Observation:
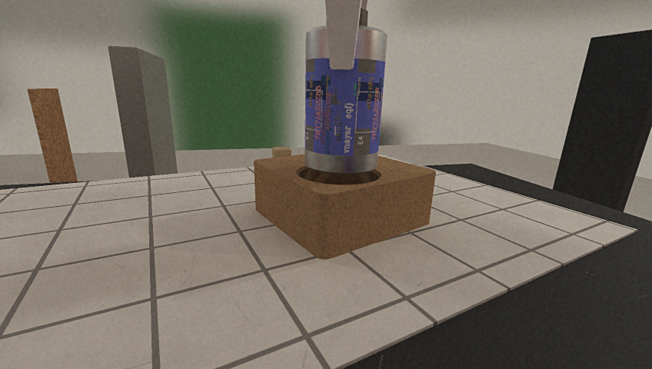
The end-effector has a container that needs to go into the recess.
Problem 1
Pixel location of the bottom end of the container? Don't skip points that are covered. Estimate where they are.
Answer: [340, 166]
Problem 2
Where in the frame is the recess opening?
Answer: [338, 172]
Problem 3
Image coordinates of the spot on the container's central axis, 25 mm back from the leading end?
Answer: [342, 132]
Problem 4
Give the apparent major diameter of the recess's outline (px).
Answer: 79
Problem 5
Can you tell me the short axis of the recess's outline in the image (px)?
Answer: 20
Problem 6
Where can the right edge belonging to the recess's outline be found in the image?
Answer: [378, 173]
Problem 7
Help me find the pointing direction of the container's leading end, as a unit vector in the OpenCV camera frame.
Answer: [-0.03, 0.96, 0.29]
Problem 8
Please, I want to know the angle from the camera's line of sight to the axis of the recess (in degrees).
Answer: 75
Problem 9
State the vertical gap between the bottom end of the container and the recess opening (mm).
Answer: 4.3
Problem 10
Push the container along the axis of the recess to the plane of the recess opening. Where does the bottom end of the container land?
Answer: [340, 171]
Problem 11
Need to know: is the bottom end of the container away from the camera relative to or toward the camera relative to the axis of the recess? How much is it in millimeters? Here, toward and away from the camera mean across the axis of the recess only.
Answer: Can't tell exactly from this view: probably between 1.0 mm toward and 11.0 mm away. A closer look or another angle would help.
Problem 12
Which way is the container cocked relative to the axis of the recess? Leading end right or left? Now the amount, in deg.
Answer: 0°
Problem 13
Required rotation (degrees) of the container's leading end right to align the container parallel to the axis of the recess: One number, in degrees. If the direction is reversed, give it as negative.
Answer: 0
